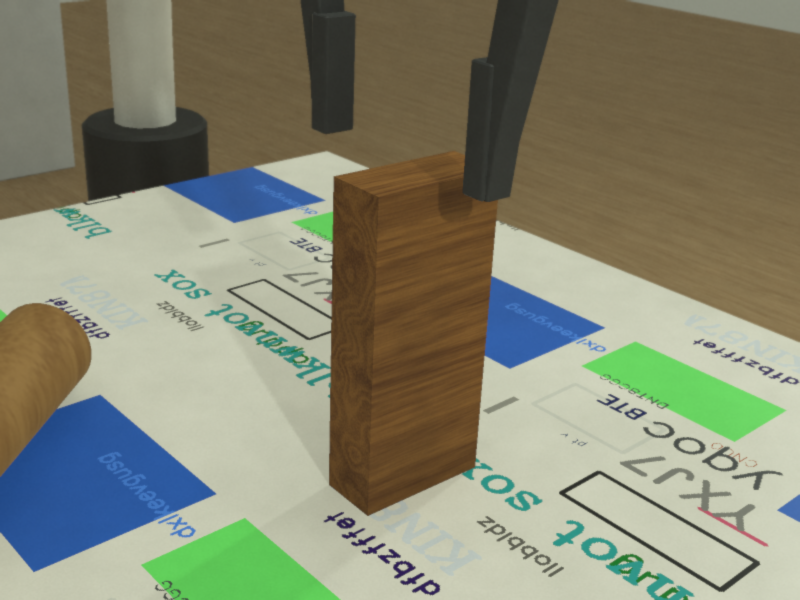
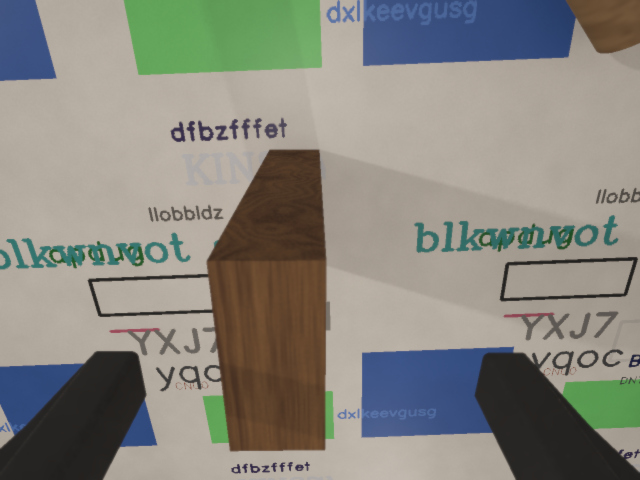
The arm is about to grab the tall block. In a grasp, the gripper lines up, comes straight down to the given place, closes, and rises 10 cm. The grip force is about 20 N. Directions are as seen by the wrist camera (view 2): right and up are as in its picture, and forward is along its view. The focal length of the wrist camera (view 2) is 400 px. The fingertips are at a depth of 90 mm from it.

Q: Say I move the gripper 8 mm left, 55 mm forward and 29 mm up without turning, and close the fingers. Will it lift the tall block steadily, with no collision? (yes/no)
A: yes

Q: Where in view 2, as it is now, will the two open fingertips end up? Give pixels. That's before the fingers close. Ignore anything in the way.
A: [188, 243] and [395, 245]

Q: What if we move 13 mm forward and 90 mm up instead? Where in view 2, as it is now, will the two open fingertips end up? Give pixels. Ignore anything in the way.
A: [165, 3] and [458, 8]

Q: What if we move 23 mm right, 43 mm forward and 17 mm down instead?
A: [270, 380] and [495, 380]
